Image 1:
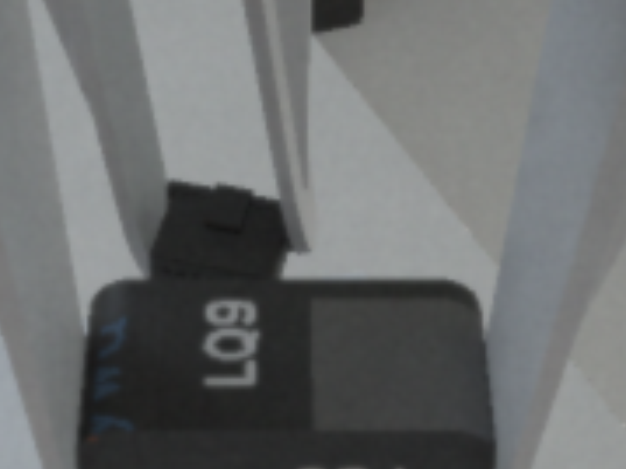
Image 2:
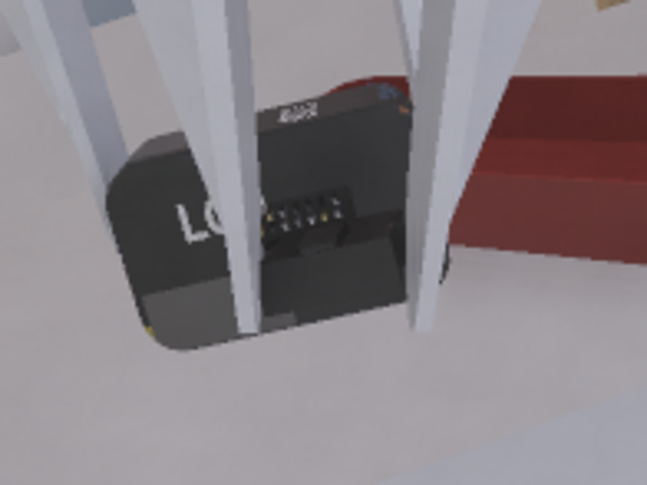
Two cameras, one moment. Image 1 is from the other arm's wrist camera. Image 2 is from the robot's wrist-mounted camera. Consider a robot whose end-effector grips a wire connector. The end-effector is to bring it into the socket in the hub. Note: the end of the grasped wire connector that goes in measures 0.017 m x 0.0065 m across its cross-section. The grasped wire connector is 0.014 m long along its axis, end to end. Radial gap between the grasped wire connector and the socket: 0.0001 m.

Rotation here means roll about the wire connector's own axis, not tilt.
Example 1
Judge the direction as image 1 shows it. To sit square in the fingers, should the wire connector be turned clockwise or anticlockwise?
Anticlockwise
